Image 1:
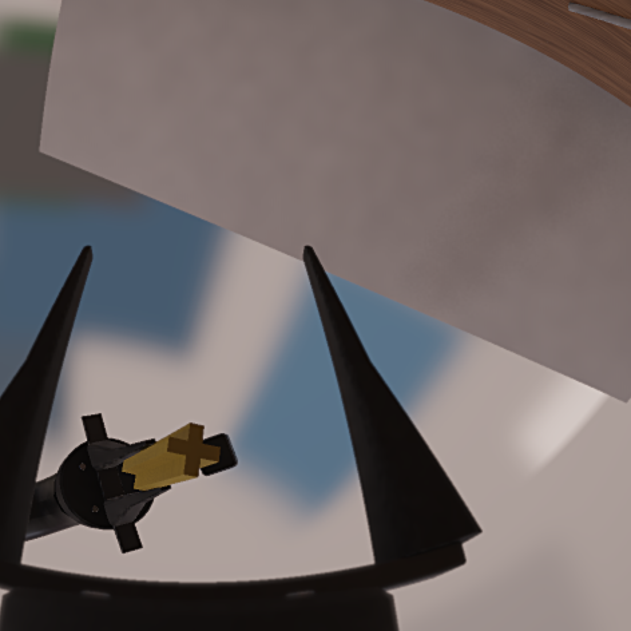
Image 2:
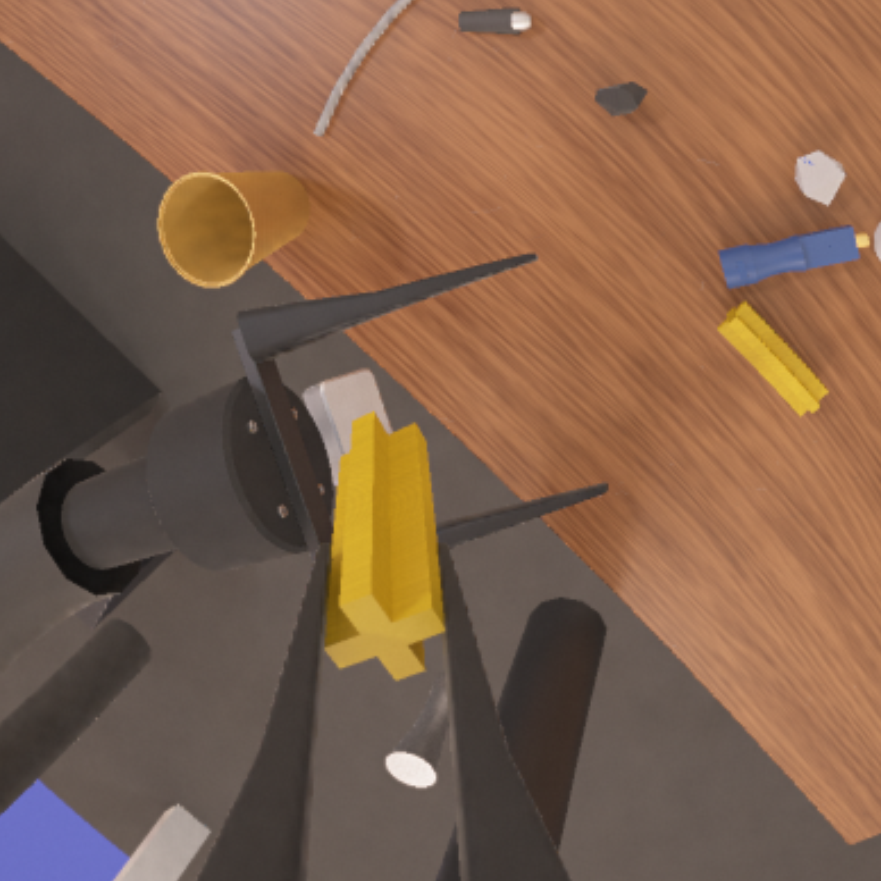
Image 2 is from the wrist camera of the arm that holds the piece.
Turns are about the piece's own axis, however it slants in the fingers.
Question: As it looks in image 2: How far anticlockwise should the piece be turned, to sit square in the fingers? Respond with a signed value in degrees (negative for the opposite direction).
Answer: -27
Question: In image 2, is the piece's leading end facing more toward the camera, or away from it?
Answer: Away
